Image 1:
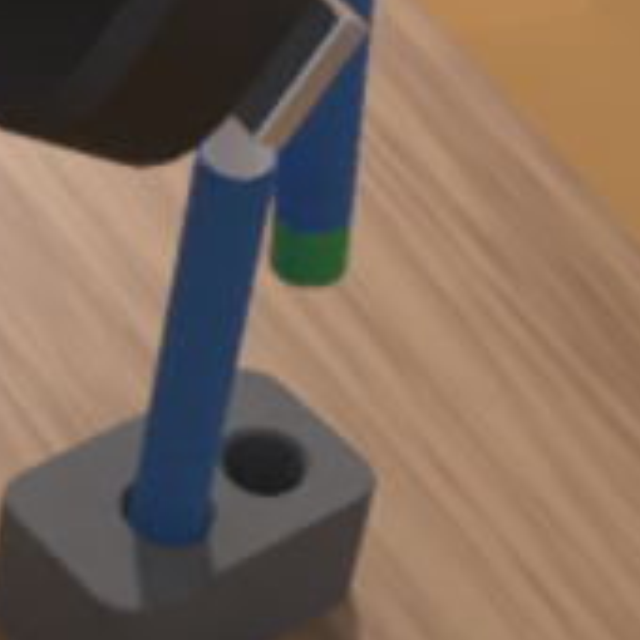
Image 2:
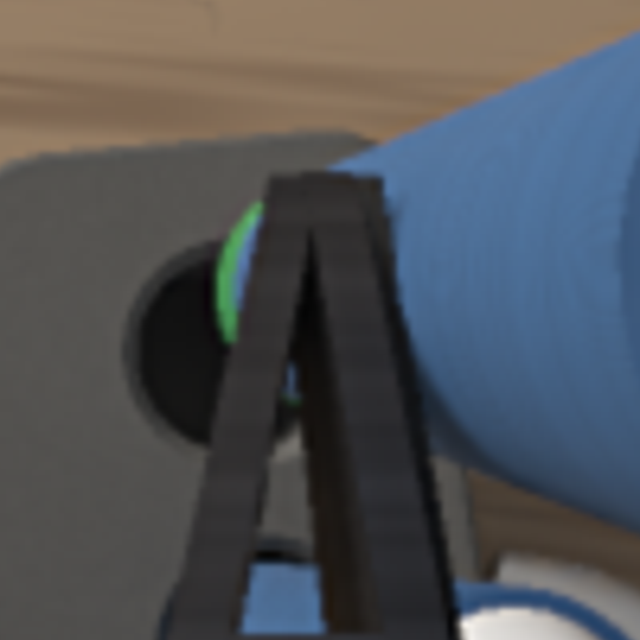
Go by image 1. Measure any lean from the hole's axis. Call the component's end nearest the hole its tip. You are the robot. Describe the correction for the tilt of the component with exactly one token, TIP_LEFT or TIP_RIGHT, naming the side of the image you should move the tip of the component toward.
TIP_LEFT
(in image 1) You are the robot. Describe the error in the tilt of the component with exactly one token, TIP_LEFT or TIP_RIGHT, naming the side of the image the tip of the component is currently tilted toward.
TIP_RIGHT
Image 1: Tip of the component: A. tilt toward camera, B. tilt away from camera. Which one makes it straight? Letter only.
A
